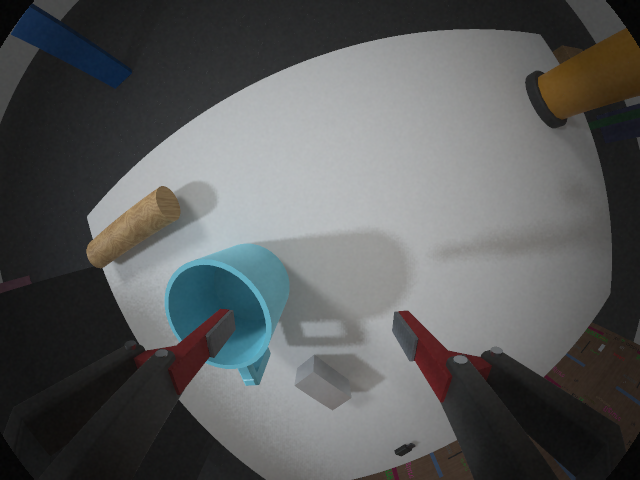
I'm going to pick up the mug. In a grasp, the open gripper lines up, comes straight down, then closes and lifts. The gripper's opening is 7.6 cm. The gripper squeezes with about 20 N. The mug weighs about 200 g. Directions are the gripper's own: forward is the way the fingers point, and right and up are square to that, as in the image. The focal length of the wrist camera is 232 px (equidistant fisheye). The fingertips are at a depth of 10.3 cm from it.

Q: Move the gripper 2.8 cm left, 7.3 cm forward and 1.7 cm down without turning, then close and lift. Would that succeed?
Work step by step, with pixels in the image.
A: Open fingertips: [236, 299] and [329, 301]
Their height above the table: 3.6 cm
Way in: clear.
The fingers overlap it by 4.6 cm from their tips.
Width at the pads: 0.3 cm
Once gripped, the pads press on it about 10° from head-on.
Weight: about 200 g
Center of mass: [239, 302], 3.7 cm horizontally from the middle of where it's gripped
The pads can hold that.
Answer: Yes.

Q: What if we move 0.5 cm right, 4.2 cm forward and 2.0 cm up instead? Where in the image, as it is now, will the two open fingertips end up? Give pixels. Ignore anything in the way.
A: [262, 263] and [383, 263]

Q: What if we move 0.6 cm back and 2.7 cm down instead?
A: [238, 370] and [389, 373]

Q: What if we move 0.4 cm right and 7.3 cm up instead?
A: [235, 165] and [405, 164]

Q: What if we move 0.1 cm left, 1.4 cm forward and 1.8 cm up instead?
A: [239, 276] and [387, 277]
